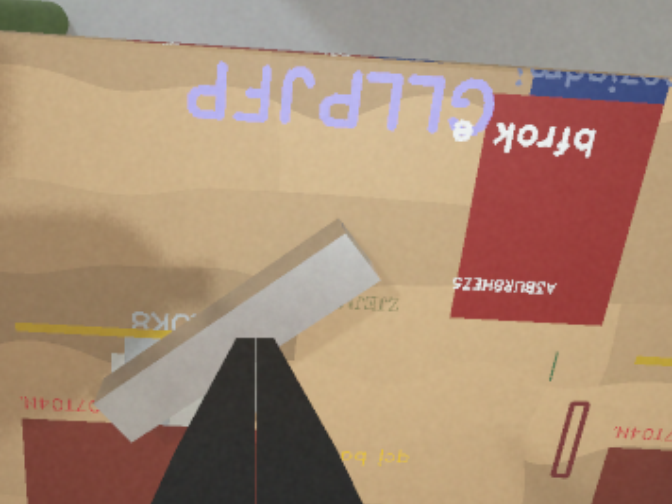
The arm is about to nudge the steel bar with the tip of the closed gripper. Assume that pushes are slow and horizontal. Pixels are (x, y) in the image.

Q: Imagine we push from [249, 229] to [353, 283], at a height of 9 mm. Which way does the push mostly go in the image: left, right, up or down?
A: right

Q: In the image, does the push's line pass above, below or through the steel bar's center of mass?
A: Above it

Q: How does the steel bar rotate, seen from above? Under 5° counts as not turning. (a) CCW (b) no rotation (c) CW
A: c
